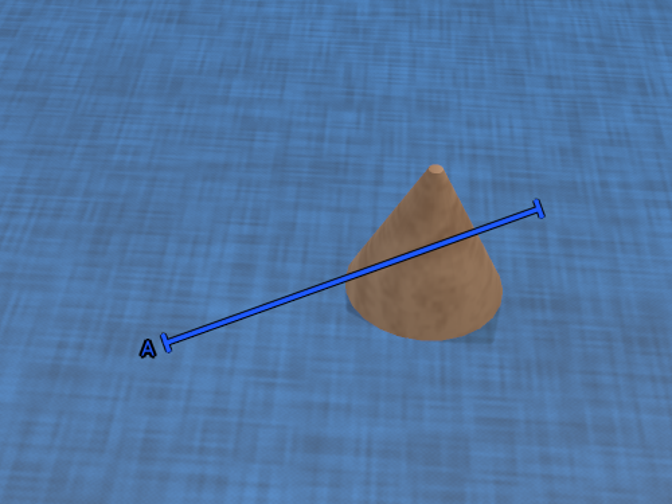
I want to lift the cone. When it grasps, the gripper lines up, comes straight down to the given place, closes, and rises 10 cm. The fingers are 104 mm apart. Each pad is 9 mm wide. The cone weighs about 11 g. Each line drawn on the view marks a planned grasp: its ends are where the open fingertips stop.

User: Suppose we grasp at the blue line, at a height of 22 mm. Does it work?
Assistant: No.
